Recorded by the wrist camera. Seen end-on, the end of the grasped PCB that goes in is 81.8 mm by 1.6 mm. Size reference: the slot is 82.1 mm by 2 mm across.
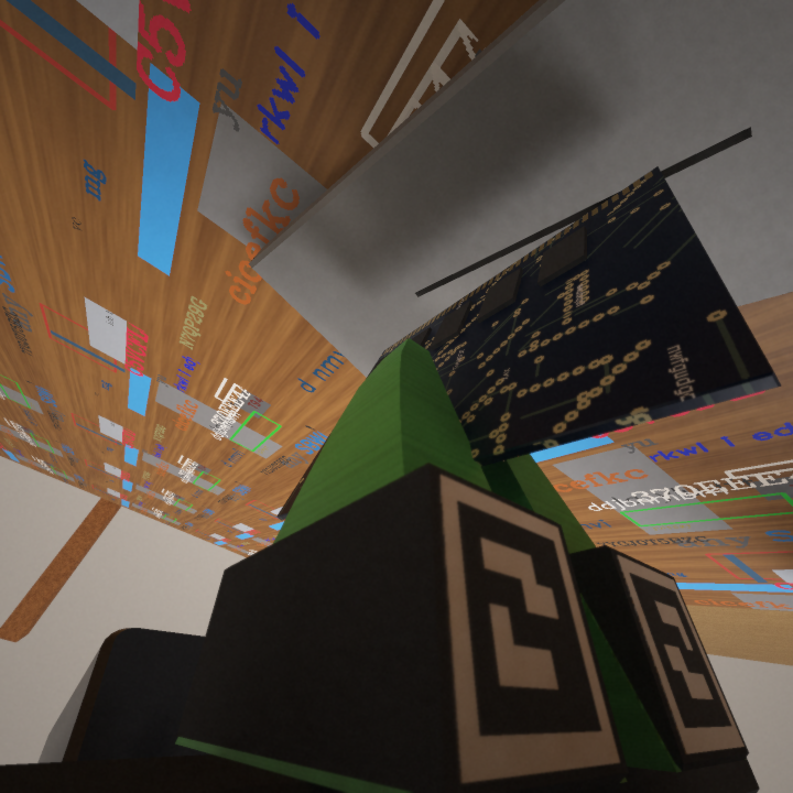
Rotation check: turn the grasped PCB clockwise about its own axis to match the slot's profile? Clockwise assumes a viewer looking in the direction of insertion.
Yes

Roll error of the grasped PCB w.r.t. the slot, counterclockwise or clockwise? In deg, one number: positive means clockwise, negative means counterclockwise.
-9.3

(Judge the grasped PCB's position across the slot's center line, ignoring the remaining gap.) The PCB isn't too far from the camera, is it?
Yes, it is.

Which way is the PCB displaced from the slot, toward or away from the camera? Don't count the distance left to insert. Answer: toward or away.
away
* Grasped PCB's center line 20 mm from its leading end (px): (468, 325)
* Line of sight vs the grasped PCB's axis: 27.2°
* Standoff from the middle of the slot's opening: 13 mm
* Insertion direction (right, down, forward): [0.27, -0.77, 0.57]

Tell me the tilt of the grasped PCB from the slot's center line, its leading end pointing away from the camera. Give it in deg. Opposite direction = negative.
9.7

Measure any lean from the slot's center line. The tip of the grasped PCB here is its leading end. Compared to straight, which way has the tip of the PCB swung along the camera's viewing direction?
Away from the camera
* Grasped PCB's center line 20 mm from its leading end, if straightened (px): (473, 338)
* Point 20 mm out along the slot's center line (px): (534, 281)

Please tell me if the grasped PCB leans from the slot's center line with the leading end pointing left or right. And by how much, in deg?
3.9° right

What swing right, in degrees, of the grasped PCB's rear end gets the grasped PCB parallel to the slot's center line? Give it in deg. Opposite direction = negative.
3.9
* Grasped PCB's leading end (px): (484, 286)
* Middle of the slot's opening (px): (538, 235)

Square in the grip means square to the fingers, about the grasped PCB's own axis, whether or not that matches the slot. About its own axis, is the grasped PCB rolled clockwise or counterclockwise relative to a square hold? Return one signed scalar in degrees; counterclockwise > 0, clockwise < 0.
-1.2

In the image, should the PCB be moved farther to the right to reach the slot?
Yes
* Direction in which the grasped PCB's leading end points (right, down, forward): [0.35, -0.65, 0.68]
